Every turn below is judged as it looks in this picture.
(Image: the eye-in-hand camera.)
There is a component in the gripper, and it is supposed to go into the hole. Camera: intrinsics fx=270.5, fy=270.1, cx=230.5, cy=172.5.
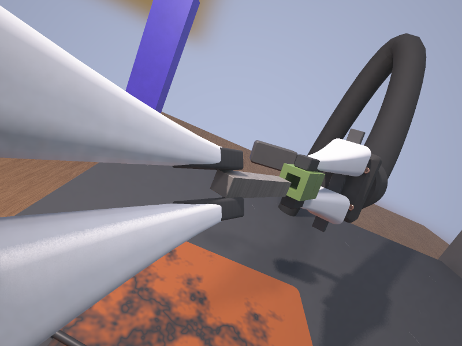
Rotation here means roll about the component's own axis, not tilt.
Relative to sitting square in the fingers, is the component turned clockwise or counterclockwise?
clockwise
